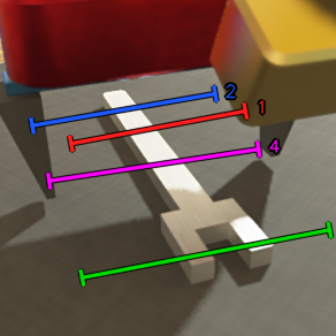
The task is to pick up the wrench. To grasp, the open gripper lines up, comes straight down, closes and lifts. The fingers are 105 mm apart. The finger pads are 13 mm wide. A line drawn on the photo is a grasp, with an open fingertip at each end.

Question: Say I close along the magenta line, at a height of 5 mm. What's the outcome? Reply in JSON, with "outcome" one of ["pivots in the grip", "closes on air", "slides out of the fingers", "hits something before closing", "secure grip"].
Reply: {"outcome": "secure grip"}
